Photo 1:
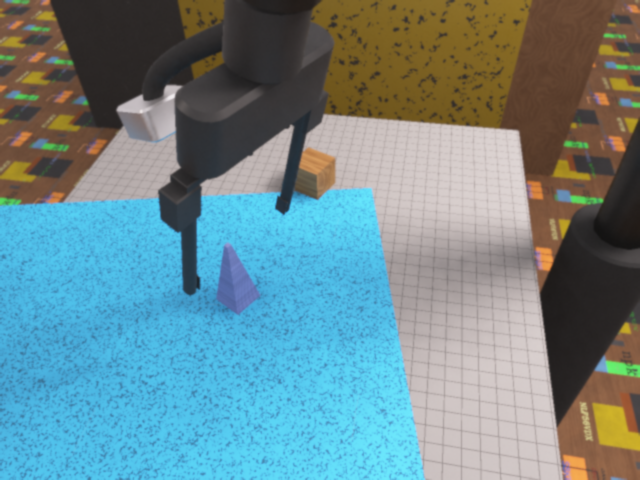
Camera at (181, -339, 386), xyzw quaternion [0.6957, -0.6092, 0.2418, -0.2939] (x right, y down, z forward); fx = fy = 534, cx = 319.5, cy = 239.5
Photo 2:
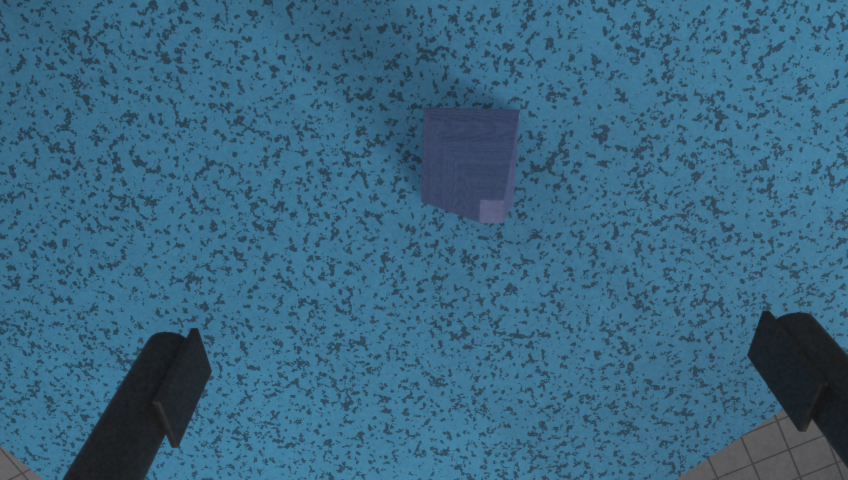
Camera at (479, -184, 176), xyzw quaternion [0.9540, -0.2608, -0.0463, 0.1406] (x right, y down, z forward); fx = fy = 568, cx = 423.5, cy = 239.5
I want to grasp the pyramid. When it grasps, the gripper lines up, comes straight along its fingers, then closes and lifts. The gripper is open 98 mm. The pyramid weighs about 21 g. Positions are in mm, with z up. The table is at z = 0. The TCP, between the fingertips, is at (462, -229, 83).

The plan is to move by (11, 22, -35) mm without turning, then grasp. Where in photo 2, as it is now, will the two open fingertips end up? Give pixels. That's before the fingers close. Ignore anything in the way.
(243, 178) and (678, 162)

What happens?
It's held firmly, and lifts cleanly.

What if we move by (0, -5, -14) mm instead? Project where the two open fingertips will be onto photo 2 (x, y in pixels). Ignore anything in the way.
(247, 337) and (726, 322)

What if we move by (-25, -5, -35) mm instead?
(191, 343) and (586, 331)

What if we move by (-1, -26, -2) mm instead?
(287, 450) and (792, 437)
